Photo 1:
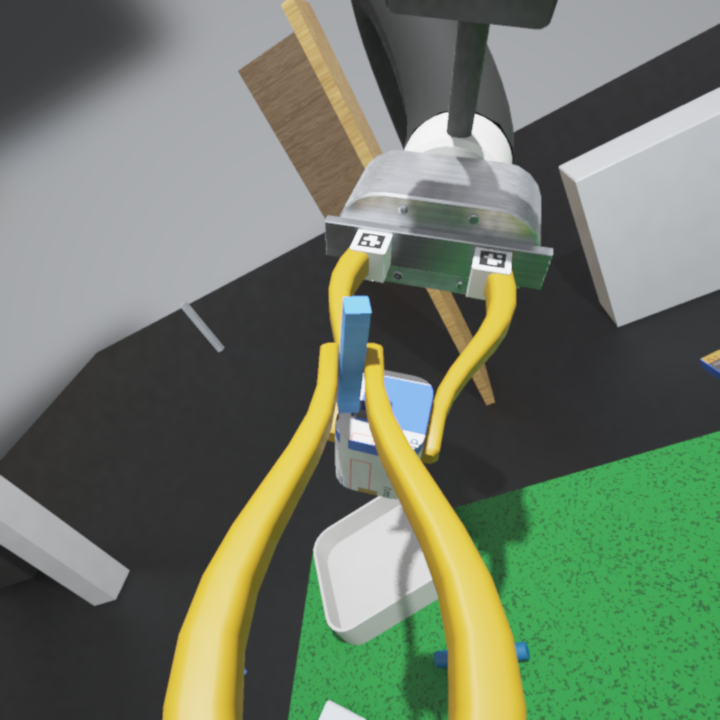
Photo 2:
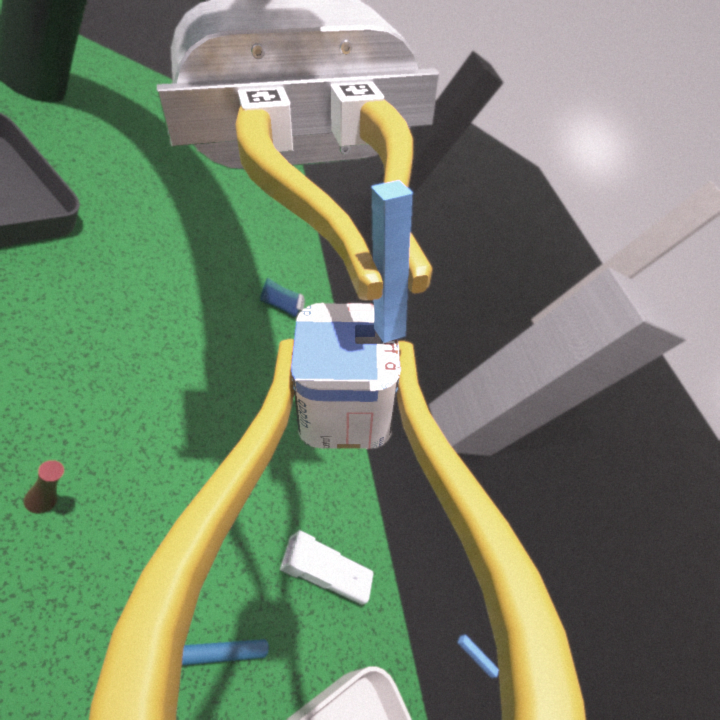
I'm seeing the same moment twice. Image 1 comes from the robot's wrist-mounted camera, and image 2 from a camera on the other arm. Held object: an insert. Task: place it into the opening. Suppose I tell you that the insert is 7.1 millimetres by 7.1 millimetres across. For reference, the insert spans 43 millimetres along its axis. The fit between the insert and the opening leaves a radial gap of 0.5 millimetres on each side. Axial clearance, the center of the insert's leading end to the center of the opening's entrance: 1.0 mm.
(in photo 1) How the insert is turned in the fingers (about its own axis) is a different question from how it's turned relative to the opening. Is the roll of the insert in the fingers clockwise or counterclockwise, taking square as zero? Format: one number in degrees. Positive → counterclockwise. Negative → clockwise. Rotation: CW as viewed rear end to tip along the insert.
+7
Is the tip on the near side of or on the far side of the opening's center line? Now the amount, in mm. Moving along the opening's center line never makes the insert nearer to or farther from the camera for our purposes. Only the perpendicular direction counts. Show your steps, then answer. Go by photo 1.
Photo 1: tip at [347, 404], opening at [364, 409]
Photo 2: tip at [389, 331], opening at [368, 334]
Let g be the gap along the axis, d the offset away from photo 1's camera, and s the offset to the right in photo 1
s ≈ -5.9 mm
In photo 1 it looks 1.5 mm out along the axis: 0.65 g + 0.76 d + 0.02 s = 1.5
In photo 2 it looks 1.2 mm out along the axis: 0.71 g - 0.67 d - 0.21 s = 1.2
Solving: g = 1.1 mm, d = 1.2 mm
Answer: Far side, 1.2 mm
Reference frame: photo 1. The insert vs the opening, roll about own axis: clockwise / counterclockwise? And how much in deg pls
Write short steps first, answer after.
Across its tip, its midline runs from [337, 405] to [357, 404]
Matched to the opening, that would run from [337, 401] to [357, 407]
So it's rolled about 22° counterclockwise
Answer: Counterclockwise, 22°
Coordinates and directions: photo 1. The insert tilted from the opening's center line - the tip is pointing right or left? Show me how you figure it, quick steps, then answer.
Tip at [347, 404]
30 mm back along its center line: [353, 340]
If it were straight, that would be at [348, 337]
The difference has a component of 5.7 px right
At about 3.41 px/mm, that's 5.7 / 3.41 = 1.7 mm
Its rear end leans asin(1.7 / 30) = 3° that way, so its tip points left
Answer: Left
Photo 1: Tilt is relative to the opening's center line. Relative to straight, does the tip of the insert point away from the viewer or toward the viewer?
away
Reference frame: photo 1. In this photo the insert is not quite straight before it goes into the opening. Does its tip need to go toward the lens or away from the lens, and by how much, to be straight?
Toward the lens, 3°
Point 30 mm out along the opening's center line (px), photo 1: [367, 342]
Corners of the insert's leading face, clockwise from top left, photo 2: [373, 327], [395, 320], [406, 335], [383, 342]
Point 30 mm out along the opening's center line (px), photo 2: [374, 247]
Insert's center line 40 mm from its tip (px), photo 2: [391, 203]
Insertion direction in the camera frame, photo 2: [-0.03, 0.67, 0.74]
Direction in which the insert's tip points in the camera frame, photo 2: [0.03, 0.69, 0.72]
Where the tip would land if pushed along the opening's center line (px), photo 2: [389, 334]
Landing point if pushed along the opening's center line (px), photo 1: [347, 406]
